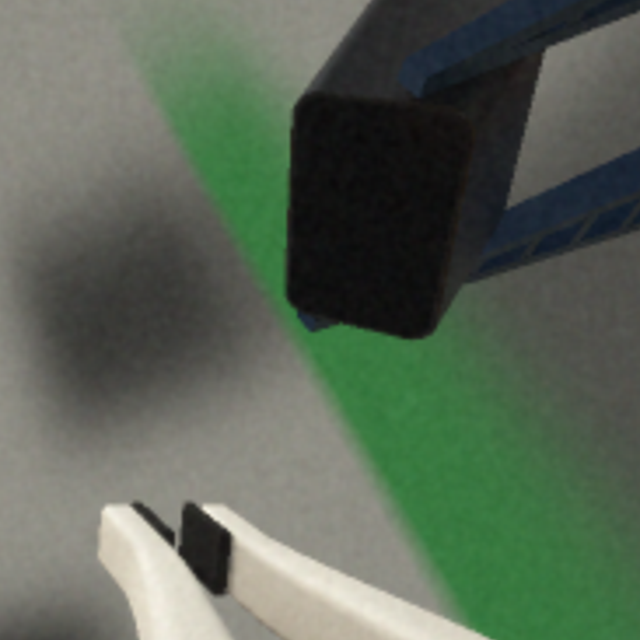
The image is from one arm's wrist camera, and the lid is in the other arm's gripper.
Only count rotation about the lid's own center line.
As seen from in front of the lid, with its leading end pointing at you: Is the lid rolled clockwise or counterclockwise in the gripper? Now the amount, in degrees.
14° counterclockwise
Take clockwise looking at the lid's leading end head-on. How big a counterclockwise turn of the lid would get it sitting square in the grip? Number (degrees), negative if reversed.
-14
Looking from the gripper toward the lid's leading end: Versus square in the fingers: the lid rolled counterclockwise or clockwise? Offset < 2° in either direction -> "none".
Clockwise
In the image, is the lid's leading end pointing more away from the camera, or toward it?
Toward
